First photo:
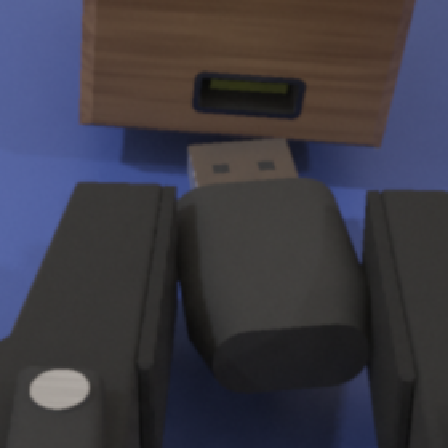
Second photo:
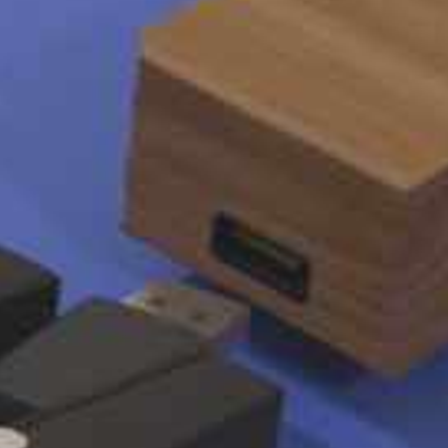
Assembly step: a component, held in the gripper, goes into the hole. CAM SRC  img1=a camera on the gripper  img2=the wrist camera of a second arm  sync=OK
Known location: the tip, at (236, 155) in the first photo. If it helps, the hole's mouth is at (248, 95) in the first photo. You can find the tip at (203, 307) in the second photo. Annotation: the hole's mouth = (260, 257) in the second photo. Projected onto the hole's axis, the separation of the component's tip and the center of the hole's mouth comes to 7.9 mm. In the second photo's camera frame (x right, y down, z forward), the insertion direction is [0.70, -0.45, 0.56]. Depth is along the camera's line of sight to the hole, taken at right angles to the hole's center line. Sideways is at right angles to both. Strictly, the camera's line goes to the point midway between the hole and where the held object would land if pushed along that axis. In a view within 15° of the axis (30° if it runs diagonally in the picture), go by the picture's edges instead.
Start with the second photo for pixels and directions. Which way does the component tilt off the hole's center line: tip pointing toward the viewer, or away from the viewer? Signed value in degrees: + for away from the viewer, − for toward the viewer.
8

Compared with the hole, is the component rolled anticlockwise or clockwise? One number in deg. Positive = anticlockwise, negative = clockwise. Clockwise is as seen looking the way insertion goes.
6

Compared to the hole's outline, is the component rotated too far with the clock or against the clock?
against

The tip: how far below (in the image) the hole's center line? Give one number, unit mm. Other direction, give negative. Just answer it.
1.1

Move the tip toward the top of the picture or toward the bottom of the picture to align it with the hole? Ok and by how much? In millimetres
up, 1.1 mm

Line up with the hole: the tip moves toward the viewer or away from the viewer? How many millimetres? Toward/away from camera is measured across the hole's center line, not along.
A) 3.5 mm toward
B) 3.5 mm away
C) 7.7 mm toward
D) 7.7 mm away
A

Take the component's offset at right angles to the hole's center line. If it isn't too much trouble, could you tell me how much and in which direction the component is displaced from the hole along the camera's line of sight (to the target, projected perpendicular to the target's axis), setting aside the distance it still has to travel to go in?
3.5 mm away from the camera

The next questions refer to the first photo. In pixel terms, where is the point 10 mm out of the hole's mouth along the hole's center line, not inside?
(250, 144)

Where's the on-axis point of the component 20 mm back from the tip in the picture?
(264, 260)

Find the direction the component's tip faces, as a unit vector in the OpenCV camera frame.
[-0.04, -0.53, 0.85]

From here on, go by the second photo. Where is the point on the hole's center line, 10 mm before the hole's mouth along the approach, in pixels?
(204, 294)

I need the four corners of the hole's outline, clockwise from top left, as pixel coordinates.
(220, 217), (306, 264), (301, 298), (215, 251)

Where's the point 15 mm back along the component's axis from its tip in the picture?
(131, 361)

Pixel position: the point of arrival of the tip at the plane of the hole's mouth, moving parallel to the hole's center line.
(247, 278)

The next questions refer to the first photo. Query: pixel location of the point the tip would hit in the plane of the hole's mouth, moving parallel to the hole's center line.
(235, 116)
